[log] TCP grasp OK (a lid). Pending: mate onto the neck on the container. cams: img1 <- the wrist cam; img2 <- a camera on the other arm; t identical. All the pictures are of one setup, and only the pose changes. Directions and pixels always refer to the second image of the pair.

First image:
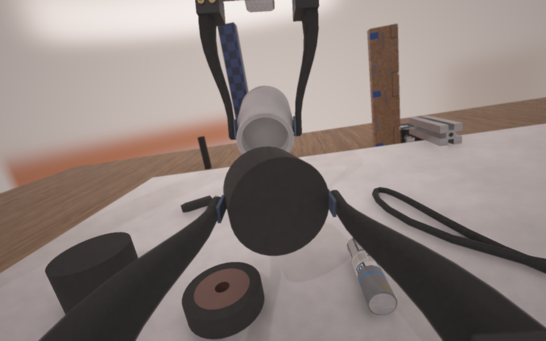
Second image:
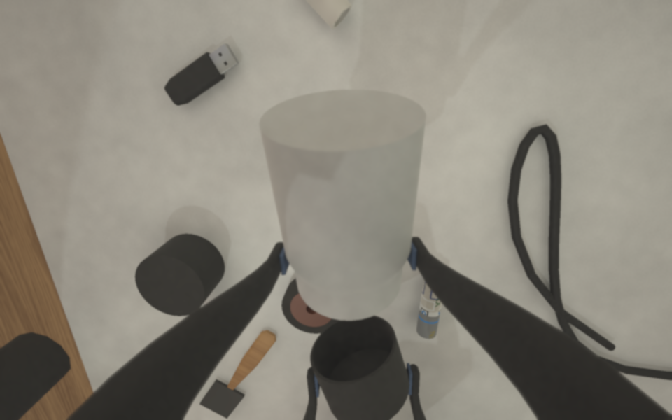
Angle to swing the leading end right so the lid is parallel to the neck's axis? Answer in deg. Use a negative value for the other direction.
+14
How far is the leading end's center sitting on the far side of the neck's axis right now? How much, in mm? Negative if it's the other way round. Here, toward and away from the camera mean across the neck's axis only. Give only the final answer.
+3.3
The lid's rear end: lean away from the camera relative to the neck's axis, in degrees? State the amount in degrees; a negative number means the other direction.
-16
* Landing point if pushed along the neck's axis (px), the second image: (349, 270)
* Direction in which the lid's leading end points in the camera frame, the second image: [-0.30, -0.90, -0.32]

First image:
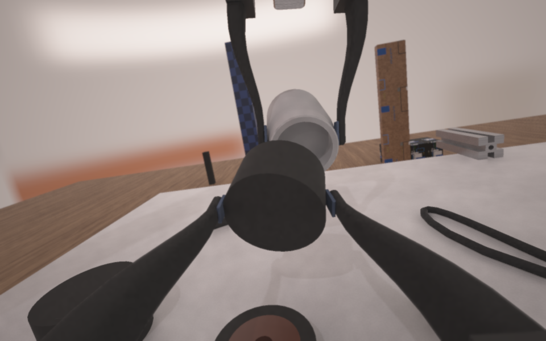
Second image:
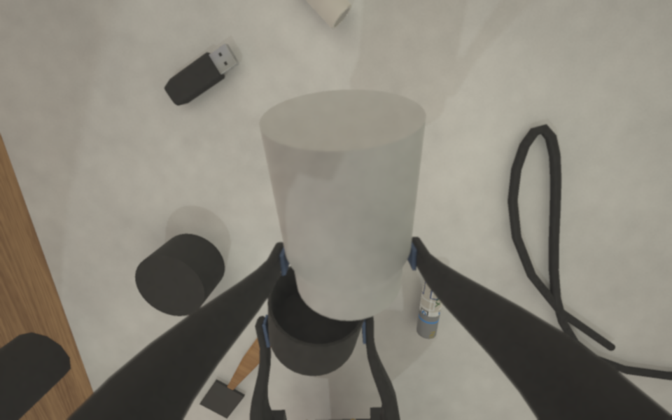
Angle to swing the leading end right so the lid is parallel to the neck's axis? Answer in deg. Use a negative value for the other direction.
-9
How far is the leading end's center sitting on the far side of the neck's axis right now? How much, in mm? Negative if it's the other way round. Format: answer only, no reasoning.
+8.4
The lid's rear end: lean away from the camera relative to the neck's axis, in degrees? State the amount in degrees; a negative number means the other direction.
+6
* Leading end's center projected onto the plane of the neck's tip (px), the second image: (313, 265)
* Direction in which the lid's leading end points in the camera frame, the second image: [0.12, -0.74, -0.66]

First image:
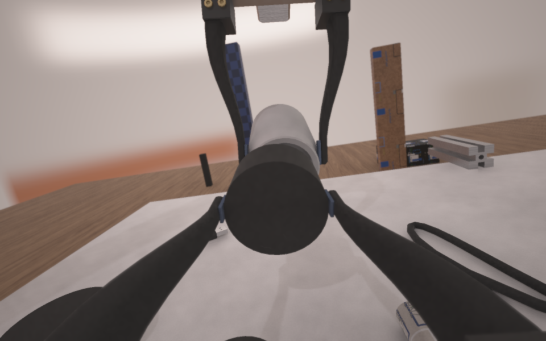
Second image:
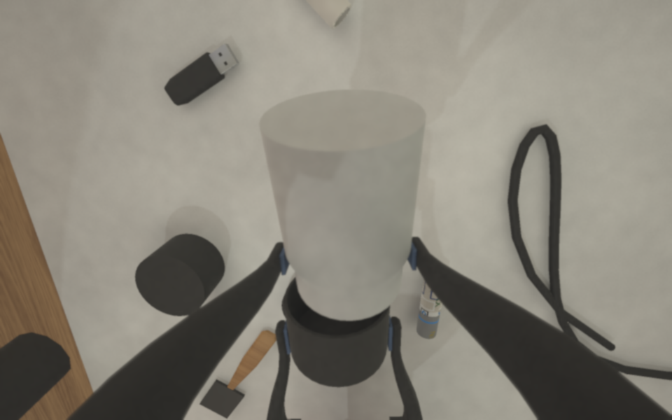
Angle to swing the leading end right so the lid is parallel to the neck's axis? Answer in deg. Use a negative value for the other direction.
-2
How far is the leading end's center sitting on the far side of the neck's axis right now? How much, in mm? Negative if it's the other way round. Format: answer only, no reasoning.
+2.1
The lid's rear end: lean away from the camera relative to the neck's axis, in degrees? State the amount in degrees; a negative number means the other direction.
-8
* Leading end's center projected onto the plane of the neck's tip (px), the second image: (335, 273)
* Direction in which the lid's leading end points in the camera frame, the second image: [-0.03, -0.88, -0.48]

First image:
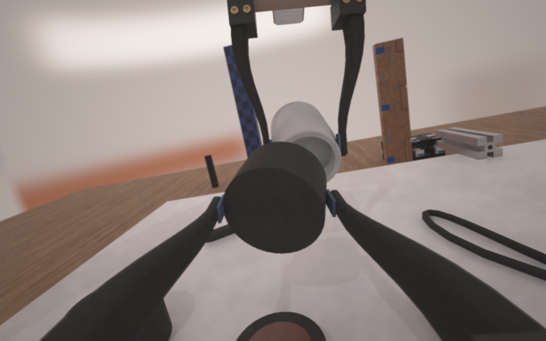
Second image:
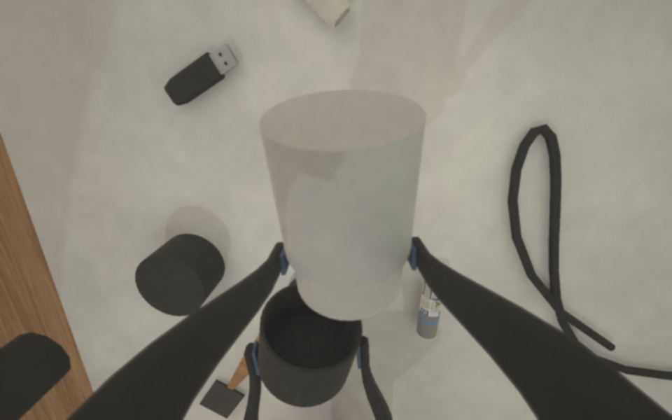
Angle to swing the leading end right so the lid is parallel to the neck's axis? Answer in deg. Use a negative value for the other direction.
-13
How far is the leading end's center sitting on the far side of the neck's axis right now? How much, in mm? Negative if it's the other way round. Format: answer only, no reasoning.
-1.0
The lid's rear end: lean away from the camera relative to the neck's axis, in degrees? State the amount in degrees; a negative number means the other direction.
0
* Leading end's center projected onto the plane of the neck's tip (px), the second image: (306, 283)
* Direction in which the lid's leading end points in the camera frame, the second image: [0.17, -0.81, -0.57]

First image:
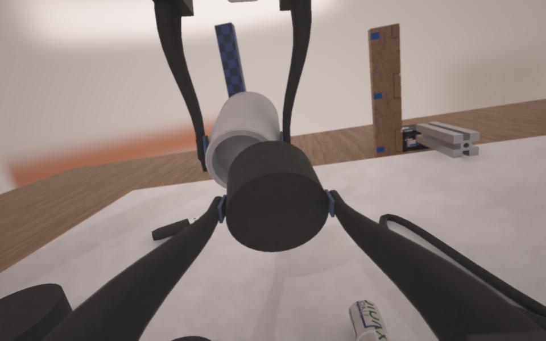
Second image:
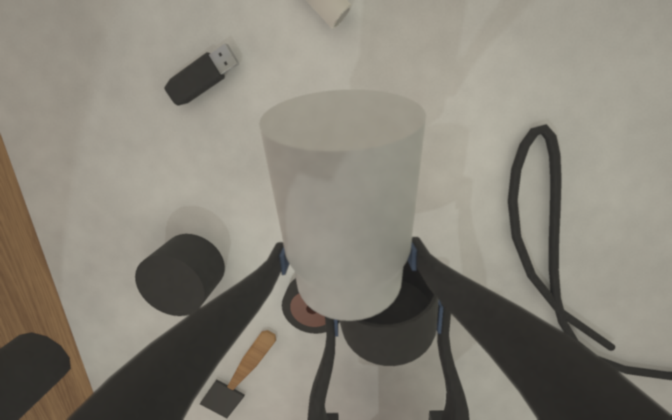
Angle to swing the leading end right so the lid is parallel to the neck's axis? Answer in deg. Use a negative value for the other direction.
+6
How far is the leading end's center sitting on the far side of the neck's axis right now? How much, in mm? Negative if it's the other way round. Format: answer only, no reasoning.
+7.1
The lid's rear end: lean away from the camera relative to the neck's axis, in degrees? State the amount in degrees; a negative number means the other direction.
+1
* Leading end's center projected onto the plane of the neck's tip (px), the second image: (384, 265)
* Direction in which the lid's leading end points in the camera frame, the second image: [-0.15, -0.79, -0.60]

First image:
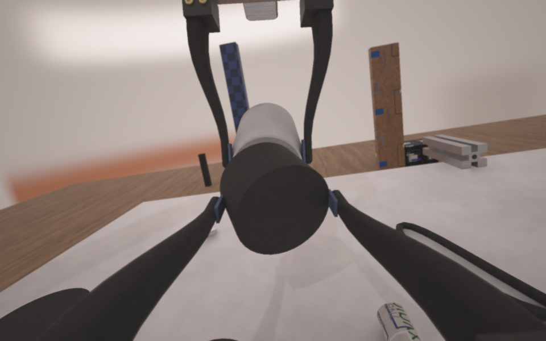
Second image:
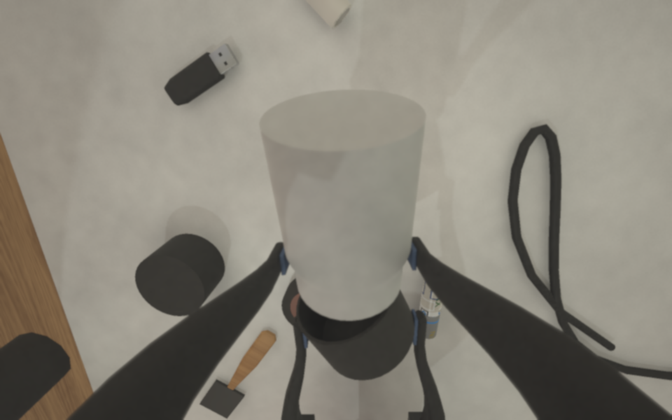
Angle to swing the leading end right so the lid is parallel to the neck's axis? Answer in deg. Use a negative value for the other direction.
+21
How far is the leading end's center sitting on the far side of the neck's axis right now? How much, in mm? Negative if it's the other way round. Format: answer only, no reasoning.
+1.4
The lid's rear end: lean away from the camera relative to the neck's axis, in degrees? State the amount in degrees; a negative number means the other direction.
-1
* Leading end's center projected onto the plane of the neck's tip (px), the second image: (341, 274)
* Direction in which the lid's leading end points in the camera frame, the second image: [-0.41, -0.74, -0.54]
